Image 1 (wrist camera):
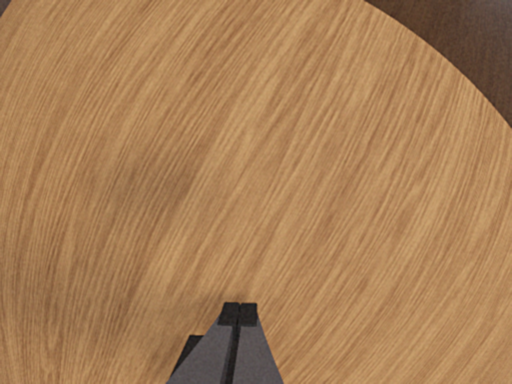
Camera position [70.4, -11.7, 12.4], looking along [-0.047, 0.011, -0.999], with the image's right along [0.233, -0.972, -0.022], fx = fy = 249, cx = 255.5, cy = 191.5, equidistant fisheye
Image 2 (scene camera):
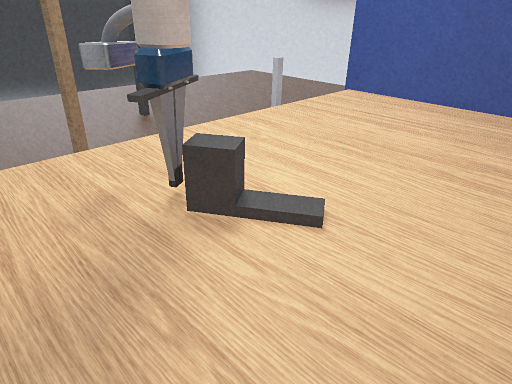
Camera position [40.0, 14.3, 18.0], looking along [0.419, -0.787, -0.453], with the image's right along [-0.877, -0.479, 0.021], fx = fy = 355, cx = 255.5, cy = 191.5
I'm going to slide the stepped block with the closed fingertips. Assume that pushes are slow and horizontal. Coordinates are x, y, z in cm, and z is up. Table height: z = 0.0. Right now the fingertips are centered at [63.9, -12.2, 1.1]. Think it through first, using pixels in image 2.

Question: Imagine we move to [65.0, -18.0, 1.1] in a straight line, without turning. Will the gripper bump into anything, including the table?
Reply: Path of the gripper's tip: [176, 183] to [200, 164]
Height above the table: 1.1 cm to 1.1 cm
Nothing is in the way.
Answer: No.
